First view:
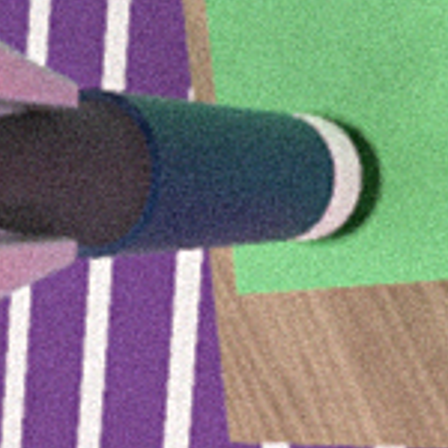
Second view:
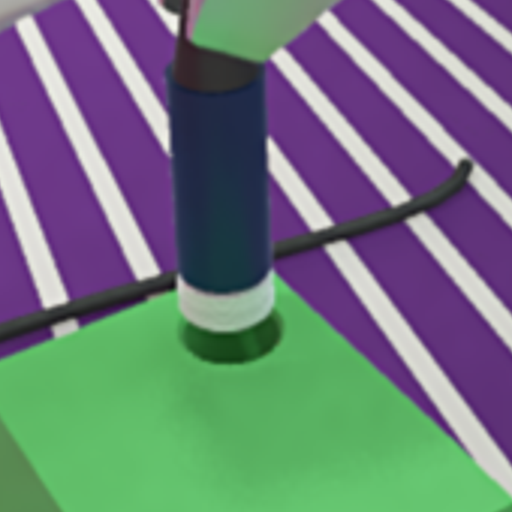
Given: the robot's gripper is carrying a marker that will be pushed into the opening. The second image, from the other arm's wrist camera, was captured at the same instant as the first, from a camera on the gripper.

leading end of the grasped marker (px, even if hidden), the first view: x=304, y=177
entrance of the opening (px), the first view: x=318, y=179
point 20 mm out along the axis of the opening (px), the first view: x=254, y=178
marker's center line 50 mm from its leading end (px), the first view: x=96, y=173
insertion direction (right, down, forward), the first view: [0.59, 0.01, 0.81]
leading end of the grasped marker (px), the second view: x=226, y=304
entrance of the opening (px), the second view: x=230, y=328
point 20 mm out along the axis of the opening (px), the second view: x=226, y=242
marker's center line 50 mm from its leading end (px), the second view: x=215, y=75
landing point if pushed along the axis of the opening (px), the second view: x=227, y=330
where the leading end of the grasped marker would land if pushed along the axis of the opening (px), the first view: x=323, y=177

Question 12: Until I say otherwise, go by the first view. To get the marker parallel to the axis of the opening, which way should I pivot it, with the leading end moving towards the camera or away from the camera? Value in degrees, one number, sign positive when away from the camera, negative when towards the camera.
0
